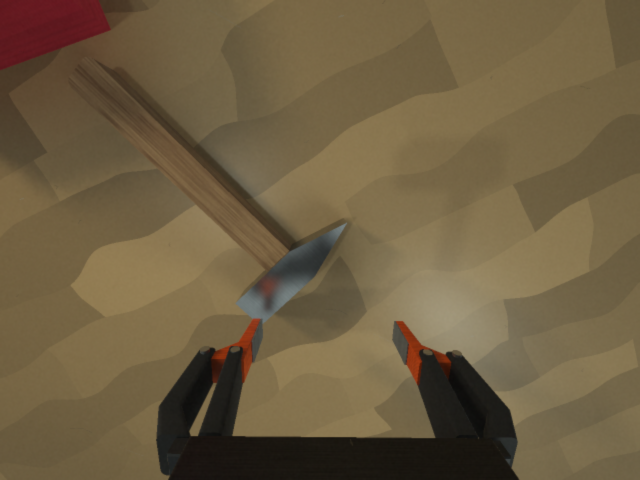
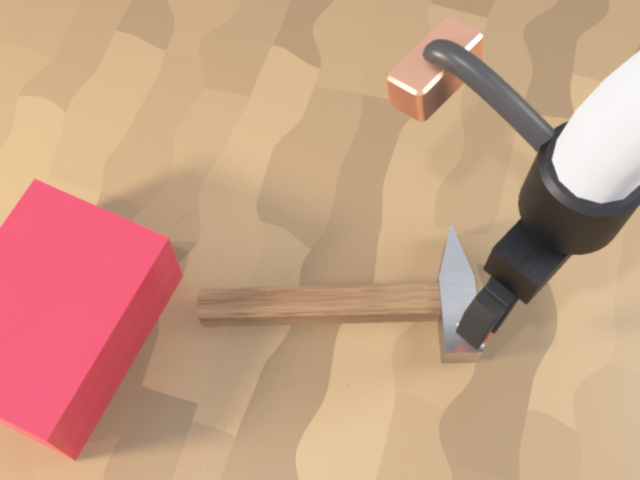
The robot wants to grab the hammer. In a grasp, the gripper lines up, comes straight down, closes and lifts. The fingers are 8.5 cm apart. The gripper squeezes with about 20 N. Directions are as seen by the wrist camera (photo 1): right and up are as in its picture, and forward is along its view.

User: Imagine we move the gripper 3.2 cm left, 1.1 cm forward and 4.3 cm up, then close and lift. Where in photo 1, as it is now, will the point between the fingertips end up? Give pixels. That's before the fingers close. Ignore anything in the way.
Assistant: (282, 262)

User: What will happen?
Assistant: It's held firmly, and lifts cleanly.

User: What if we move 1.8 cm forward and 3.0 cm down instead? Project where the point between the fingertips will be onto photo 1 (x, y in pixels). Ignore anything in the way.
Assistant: (327, 361)

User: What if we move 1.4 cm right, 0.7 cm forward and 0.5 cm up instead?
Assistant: (348, 317)

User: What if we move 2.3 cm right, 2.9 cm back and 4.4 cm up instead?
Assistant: (372, 265)
